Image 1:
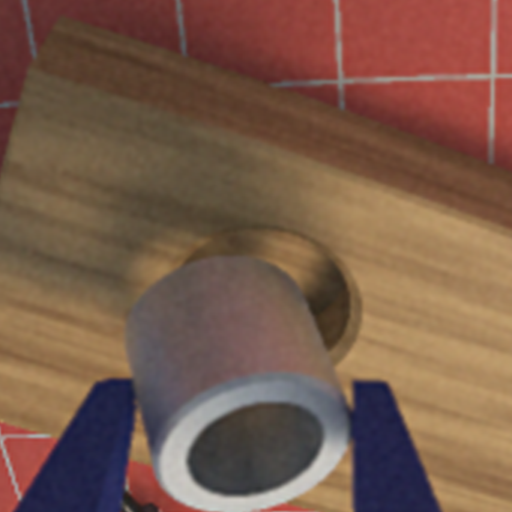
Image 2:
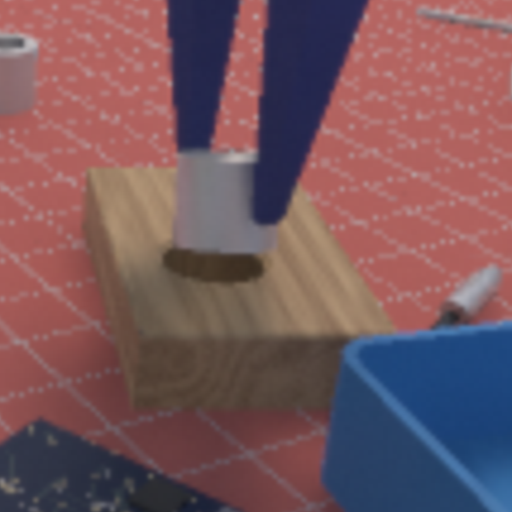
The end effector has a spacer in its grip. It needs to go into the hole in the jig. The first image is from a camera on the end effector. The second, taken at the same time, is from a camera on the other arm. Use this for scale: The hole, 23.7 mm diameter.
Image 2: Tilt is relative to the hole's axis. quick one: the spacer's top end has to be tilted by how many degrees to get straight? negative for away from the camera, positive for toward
+17°

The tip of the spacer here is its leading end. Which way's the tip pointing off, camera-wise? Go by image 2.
Toward the camera.

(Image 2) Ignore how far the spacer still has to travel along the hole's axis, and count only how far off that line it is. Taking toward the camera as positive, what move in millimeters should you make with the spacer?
-5.0 mm

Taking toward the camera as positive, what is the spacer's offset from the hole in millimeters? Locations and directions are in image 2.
5.0 mm

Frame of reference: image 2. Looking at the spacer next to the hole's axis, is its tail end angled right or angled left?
left

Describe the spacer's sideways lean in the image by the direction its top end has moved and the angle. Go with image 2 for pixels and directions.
Left, 4°
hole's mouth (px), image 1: (259, 312)
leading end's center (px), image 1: (216, 329)
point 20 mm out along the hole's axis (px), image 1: (251, 413)
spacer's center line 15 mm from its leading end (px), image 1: (243, 414)
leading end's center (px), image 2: (224, 246)
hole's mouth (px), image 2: (214, 257)
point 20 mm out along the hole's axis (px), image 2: (224, 177)
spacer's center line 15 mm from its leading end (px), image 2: (228, 179)
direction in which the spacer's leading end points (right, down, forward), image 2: [-0.02, 0.97, 0.23]
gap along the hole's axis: 0.0055 m
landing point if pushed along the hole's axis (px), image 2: (221, 267)
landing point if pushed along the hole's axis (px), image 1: (219, 303)
